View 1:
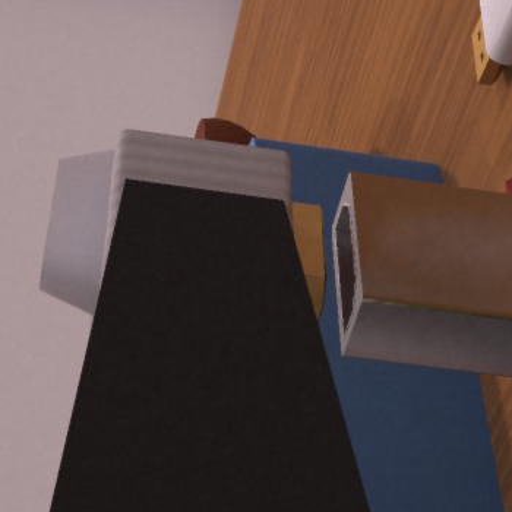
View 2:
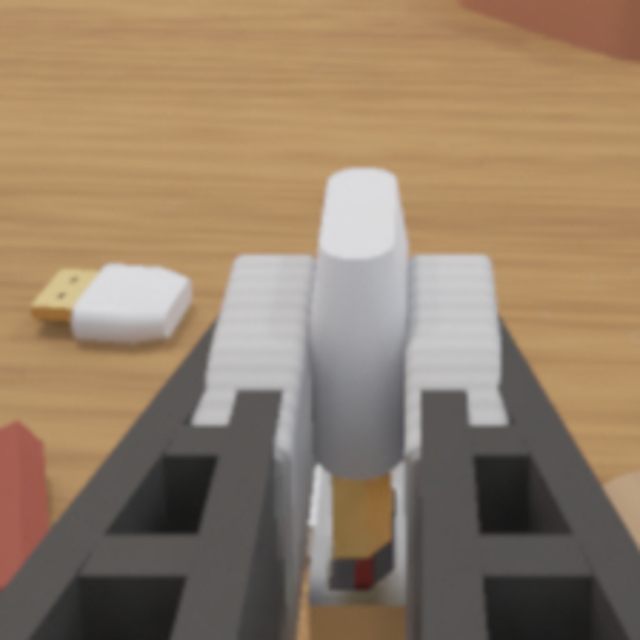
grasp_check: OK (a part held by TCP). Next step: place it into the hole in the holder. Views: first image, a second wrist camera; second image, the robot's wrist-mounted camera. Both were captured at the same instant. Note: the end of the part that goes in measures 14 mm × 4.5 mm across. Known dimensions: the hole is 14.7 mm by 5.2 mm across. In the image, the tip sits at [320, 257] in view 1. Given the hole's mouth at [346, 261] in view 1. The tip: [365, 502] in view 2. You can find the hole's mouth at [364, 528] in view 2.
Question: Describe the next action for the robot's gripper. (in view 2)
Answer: It's lined up and straight, so slide it straight in.
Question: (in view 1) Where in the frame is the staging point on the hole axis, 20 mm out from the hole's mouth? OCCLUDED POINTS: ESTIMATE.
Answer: [140, 233]
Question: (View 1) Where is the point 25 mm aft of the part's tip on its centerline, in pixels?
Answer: [60, 223]
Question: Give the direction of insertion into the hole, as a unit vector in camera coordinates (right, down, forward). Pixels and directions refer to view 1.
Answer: [0.98, 0.14, 0.12]
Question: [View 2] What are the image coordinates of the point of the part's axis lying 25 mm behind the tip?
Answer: [360, 222]
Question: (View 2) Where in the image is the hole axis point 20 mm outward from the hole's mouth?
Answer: [362, 311]
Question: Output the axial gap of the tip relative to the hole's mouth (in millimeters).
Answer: 2.6 mm
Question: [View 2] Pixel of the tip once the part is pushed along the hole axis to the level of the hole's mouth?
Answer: [365, 529]
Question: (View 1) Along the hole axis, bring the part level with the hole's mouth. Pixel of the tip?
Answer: [346, 261]
